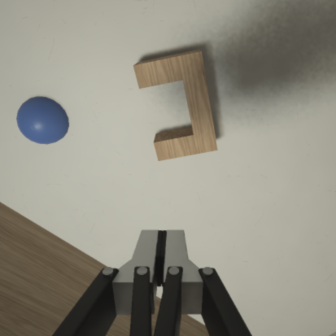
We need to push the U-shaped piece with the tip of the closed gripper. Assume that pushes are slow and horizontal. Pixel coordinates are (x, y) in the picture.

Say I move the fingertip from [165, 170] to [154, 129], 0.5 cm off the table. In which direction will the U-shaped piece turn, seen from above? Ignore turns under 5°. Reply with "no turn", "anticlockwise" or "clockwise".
clockwise
